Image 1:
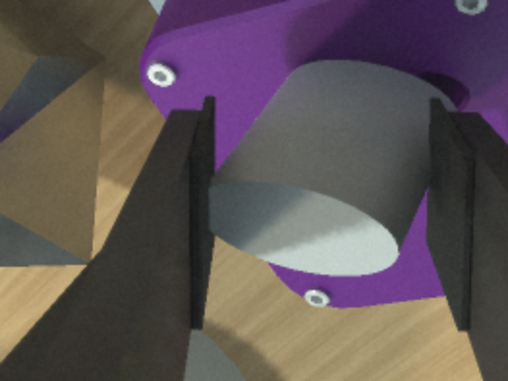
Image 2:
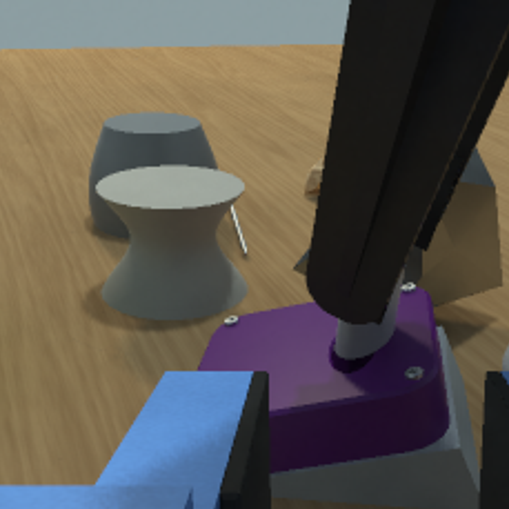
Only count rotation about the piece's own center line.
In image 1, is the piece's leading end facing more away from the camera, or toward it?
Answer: away
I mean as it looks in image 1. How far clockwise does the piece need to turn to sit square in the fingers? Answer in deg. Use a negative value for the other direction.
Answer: -4
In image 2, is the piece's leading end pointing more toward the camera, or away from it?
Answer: away
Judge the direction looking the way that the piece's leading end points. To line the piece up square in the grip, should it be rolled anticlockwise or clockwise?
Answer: anticlockwise
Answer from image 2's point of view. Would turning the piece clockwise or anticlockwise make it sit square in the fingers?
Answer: anticlockwise
